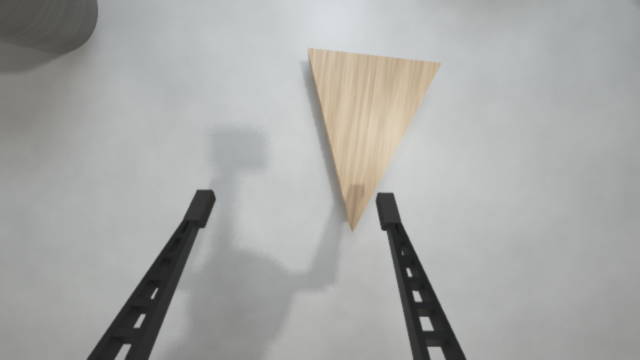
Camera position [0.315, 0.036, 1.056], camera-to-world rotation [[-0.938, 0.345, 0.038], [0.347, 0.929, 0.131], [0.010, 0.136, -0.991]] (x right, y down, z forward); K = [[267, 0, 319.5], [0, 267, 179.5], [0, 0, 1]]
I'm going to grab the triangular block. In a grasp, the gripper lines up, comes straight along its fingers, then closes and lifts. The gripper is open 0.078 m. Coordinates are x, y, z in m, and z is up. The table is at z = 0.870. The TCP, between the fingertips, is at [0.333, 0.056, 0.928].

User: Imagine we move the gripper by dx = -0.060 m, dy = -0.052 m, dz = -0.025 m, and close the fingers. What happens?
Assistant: The fingers miss it, and close on air.

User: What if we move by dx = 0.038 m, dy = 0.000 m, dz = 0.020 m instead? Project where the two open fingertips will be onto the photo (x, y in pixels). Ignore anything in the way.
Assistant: [113, 234] and [300, 237]

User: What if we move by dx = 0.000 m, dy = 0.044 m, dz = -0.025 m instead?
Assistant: [260, 255] and [390, 256]

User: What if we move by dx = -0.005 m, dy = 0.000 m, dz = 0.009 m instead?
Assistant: [218, 194] and [390, 196]
